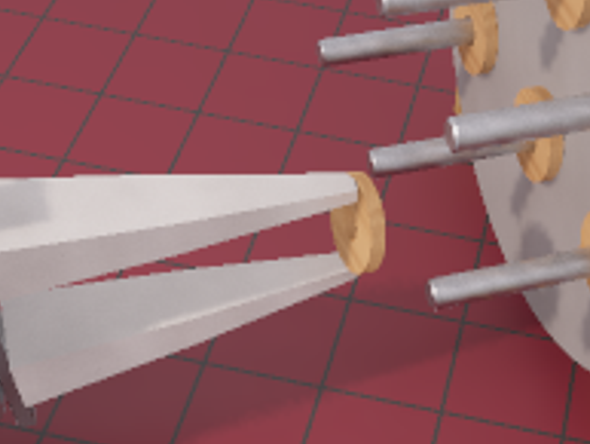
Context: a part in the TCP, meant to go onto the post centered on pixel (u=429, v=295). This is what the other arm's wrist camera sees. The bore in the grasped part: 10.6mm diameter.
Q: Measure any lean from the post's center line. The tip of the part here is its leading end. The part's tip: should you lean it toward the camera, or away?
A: toward
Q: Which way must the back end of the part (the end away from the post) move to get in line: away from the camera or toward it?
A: Away from the camera
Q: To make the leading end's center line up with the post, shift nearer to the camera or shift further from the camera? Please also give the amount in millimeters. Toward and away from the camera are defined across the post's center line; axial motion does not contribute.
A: Unclear from this view: somewhere between 25 mm nearer and 12 mm nearer. I'd look again from closer, or from another side.
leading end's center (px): (364, 221)
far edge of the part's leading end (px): (346, 226)
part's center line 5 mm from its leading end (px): (350, 224)
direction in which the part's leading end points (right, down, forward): [0.90, -0.22, 0.37]
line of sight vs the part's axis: 67°
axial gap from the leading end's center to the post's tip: 10 mm
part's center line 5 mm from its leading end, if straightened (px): (349, 224)
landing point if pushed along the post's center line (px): (394, 216)
